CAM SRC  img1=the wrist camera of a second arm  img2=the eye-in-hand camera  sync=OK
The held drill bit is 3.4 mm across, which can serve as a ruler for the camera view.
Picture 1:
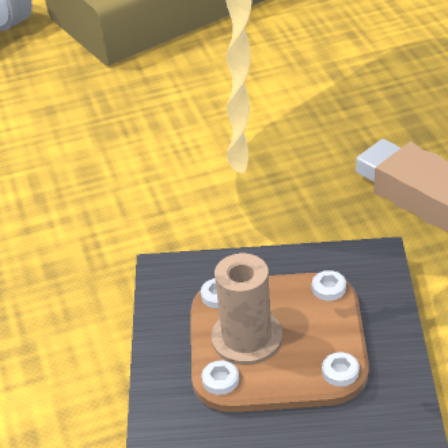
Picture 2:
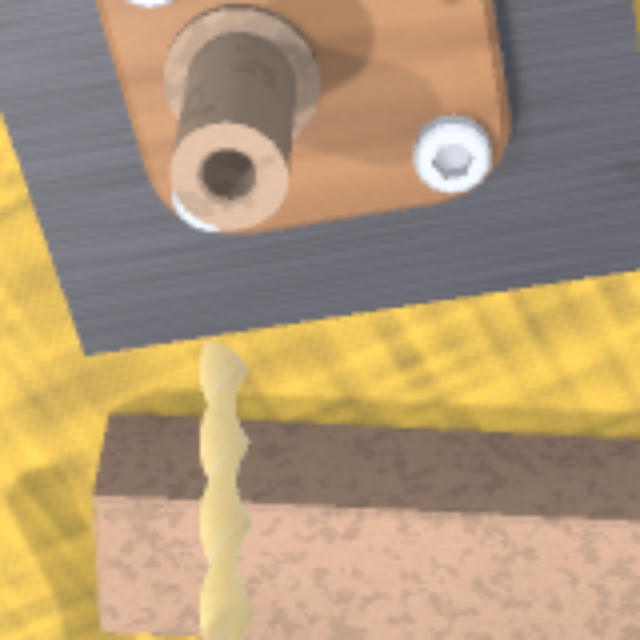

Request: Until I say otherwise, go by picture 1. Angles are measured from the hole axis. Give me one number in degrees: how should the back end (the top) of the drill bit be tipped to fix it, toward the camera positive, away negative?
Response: -1.7°

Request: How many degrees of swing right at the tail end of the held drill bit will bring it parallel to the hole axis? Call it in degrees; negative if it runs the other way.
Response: -4.1

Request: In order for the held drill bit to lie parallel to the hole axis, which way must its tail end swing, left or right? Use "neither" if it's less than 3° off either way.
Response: left

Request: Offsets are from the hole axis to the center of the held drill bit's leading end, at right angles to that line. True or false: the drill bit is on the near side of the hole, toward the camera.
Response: True

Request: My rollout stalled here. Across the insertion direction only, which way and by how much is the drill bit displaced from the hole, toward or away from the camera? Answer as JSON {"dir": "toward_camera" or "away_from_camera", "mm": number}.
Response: {"dir": "toward_camera", "mm": 1.4}
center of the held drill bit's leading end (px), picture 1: (237, 167)
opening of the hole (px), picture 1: (241, 271)
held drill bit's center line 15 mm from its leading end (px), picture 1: (238, 83)
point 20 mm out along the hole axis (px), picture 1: (233, 181)
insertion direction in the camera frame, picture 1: [0.03, 0.64, 0.77]
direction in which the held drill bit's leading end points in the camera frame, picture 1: [-0.04, 0.62, 0.78]
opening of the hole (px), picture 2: (229, 177)
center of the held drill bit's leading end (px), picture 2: (223, 355)
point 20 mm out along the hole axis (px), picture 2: (210, 313)
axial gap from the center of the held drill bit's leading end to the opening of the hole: 23.6 mm
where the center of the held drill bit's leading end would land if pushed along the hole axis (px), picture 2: (243, 190)
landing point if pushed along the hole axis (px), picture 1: (246, 276)
